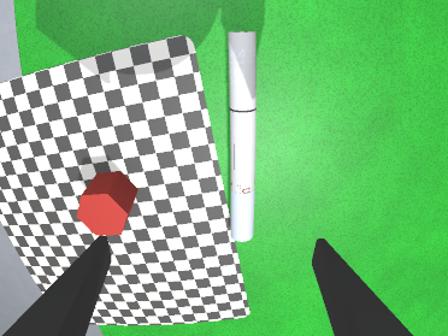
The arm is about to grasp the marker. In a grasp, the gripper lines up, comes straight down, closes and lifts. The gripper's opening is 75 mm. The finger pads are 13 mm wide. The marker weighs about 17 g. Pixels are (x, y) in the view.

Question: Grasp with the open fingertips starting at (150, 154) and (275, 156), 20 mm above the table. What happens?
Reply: The fingers miss it, and close on air.
